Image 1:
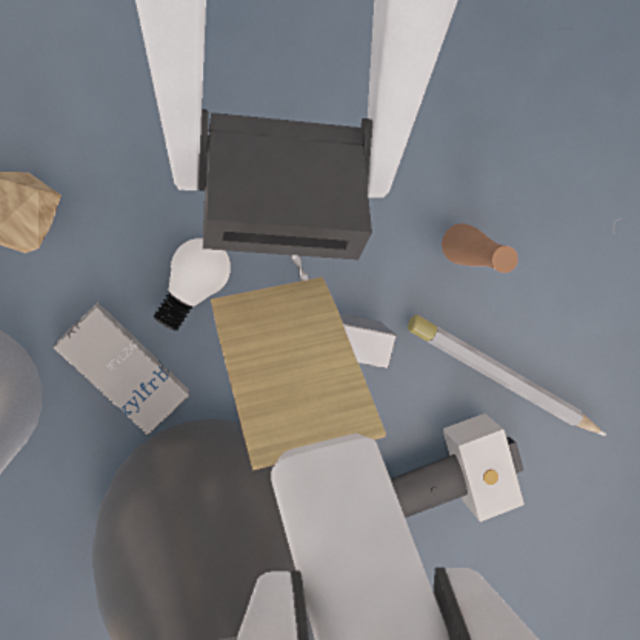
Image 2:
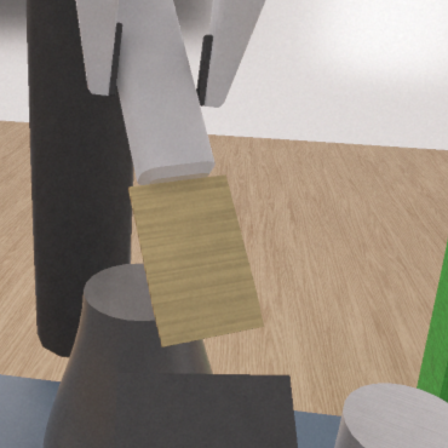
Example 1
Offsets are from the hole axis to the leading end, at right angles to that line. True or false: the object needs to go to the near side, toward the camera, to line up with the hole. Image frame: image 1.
True

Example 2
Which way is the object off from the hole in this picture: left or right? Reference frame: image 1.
left

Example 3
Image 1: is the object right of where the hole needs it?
no

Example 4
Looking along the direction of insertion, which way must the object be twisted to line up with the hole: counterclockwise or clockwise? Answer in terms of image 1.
clockwise

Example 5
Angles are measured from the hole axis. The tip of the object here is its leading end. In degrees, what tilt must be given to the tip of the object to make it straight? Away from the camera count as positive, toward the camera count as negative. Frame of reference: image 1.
-8°

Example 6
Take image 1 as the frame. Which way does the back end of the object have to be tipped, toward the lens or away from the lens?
Away from the lens

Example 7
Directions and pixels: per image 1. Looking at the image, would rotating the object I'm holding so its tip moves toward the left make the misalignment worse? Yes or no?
Yes
